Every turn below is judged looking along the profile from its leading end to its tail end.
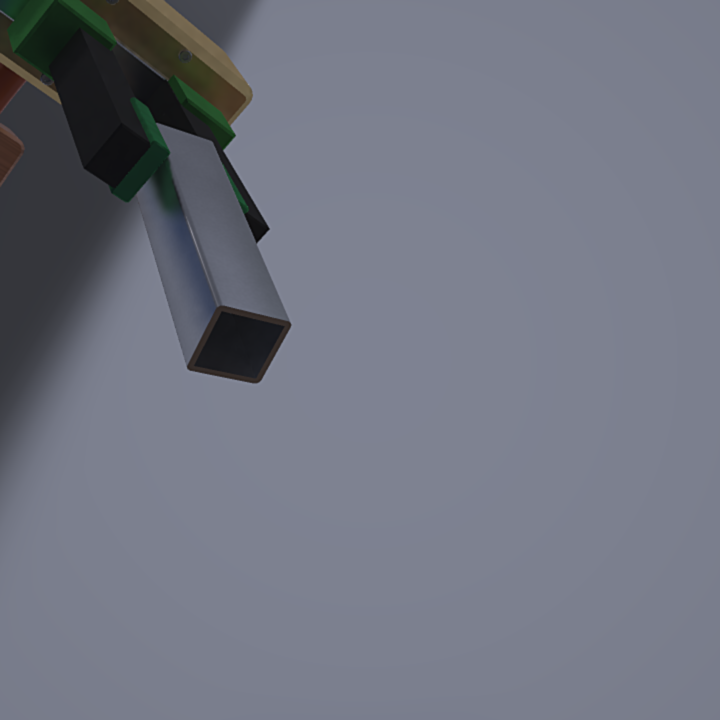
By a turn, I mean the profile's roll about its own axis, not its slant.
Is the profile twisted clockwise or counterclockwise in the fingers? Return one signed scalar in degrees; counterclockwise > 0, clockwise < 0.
18
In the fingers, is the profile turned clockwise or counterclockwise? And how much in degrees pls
counterclockwise, 18°
